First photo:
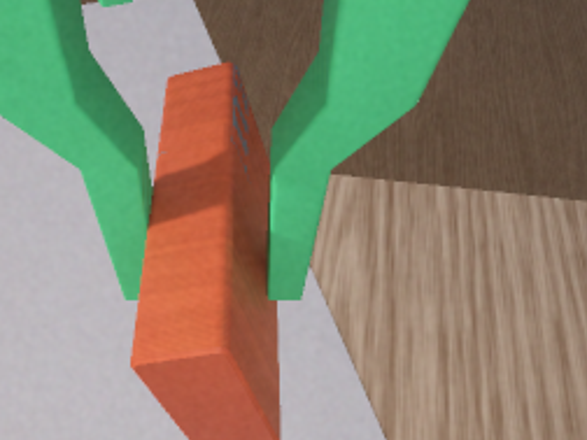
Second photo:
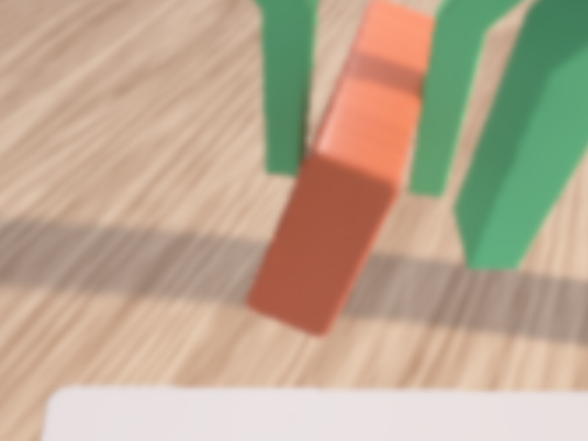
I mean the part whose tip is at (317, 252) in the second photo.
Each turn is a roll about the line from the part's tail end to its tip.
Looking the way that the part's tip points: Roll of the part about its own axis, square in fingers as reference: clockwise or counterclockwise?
counterclockwise

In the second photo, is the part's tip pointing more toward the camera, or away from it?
toward

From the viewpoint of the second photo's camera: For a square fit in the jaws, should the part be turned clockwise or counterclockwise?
counterclockwise

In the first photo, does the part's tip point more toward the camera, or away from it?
away

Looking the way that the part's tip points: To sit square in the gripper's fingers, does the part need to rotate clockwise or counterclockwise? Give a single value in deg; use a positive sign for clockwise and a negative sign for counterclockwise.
16

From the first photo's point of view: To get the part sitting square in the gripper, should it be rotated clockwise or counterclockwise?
clockwise
